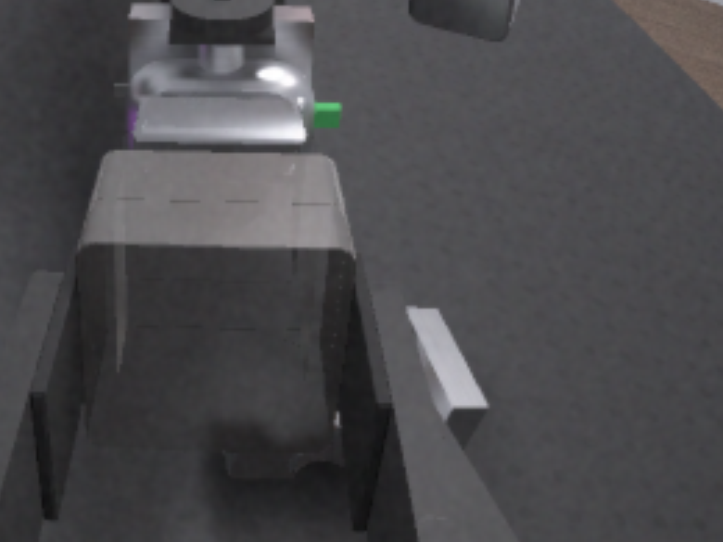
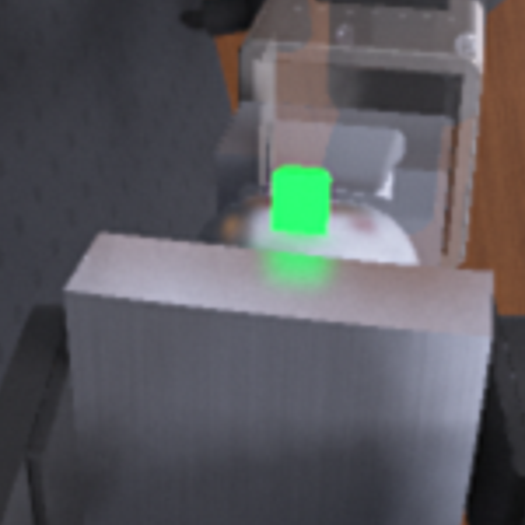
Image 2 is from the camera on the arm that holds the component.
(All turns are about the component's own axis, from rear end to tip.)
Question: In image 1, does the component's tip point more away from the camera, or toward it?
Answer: toward

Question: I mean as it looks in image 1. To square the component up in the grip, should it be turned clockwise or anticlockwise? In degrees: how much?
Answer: 0 degrees
